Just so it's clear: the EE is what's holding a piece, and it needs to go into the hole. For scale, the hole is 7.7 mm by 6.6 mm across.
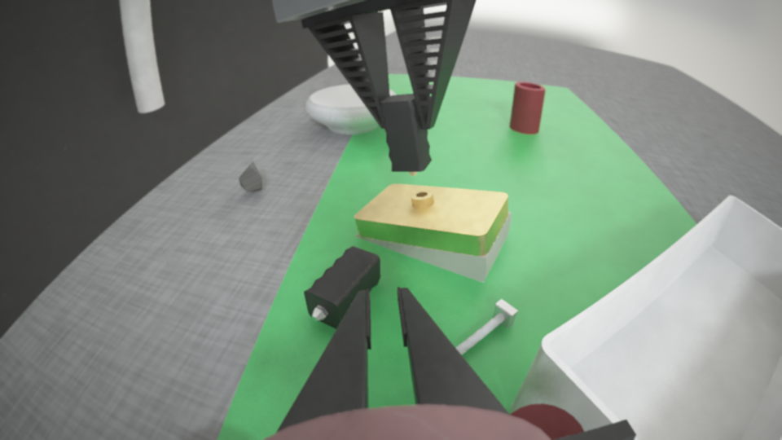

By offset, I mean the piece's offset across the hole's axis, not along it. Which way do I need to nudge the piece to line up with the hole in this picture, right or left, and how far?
Right, 2.9 mm
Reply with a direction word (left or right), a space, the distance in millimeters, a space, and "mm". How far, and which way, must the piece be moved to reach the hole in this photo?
right 2.9 mm
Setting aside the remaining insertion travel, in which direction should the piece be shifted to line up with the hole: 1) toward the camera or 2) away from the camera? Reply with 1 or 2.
2
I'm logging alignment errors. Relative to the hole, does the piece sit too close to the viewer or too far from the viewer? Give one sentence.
It sits too close to the viewer.
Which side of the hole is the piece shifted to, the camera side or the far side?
The camera side, 4.3 mm.
